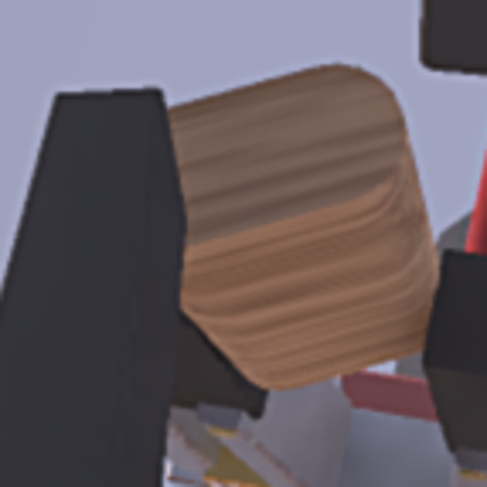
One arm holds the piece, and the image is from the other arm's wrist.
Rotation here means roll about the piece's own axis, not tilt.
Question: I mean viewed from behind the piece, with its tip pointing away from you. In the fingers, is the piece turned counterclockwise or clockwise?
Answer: clockwise

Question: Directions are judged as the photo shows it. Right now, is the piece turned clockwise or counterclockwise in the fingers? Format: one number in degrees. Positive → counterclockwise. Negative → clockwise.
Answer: 26

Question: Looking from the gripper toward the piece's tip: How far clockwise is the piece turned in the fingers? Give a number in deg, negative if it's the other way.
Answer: 26
